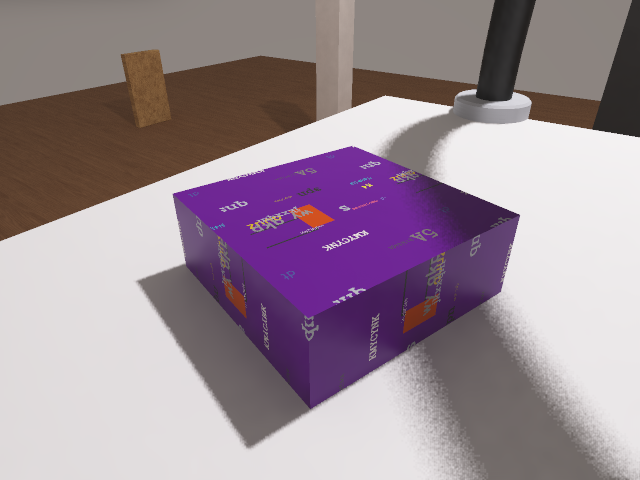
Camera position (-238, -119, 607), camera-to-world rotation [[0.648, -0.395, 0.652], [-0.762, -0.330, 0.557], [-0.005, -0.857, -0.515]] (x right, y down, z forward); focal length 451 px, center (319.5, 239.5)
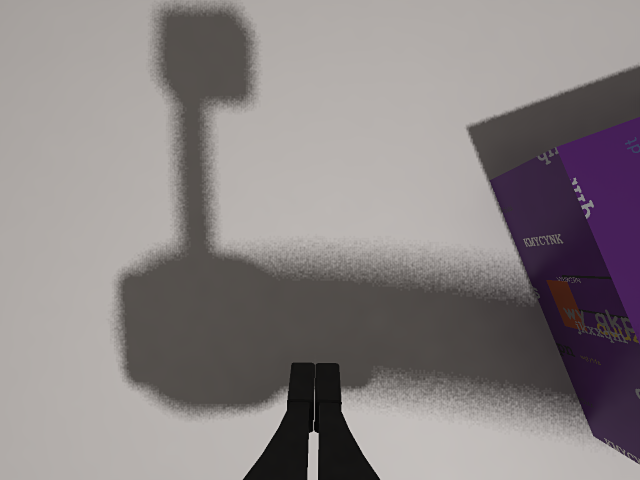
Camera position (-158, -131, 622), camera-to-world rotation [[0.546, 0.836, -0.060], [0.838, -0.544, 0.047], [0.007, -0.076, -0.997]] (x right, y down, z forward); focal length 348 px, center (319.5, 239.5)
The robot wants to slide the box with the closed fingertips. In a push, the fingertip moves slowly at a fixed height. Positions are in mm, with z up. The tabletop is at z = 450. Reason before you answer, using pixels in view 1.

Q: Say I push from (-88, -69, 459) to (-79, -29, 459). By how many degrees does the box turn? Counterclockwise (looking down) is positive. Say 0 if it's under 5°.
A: Center of mass: (337, 242)
Path: (454, 352) to (388, 305)
Looking along the push, its line passes 1 mm left of the center of mass.
That leaves almost no lever to turn it.
Answer: 0
